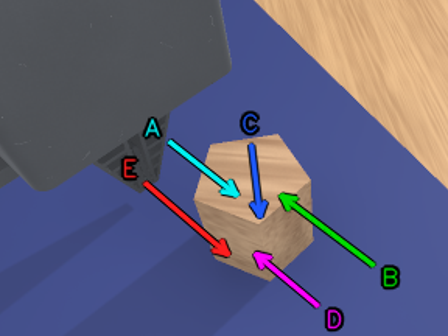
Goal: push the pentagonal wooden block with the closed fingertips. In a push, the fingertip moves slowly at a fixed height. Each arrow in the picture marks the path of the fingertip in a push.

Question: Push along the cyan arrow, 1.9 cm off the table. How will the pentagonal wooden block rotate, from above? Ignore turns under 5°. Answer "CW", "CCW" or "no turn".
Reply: no turn
